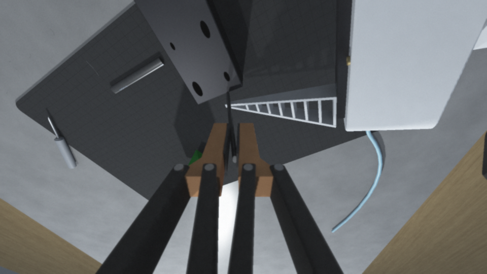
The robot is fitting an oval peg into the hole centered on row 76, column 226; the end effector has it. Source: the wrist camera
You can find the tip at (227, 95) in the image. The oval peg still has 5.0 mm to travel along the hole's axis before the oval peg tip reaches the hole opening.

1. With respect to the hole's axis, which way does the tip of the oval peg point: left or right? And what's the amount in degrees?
10 degrees left
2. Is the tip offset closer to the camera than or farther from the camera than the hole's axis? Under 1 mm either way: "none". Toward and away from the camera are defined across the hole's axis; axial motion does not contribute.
Farther
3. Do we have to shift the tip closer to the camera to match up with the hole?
Yes
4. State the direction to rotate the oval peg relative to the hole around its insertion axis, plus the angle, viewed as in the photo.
counterclockwise, 22°
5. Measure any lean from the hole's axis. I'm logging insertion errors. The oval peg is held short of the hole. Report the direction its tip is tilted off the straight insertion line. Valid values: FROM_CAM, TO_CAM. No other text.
TO_CAM
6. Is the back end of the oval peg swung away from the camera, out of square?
Yes
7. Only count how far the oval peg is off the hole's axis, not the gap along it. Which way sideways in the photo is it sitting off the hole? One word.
right
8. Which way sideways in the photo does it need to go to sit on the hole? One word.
left
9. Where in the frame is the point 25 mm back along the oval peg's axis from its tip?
(229, 111)
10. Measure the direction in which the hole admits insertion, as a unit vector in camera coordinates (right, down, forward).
[0.00, -0.59, 0.81]
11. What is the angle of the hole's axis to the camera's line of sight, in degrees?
17
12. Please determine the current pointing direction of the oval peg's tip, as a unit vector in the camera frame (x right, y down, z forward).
[-0.12, -0.73, 0.67]
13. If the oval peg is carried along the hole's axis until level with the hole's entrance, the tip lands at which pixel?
(228, 93)
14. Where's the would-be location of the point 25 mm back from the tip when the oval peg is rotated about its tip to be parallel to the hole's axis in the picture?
(225, 106)
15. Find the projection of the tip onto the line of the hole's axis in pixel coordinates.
(226, 78)
